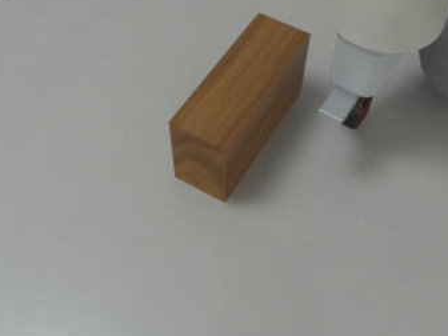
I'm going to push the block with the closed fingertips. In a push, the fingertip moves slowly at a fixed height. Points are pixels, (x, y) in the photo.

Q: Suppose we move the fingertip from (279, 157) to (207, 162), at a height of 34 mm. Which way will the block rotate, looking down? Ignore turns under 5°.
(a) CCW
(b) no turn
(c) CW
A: c
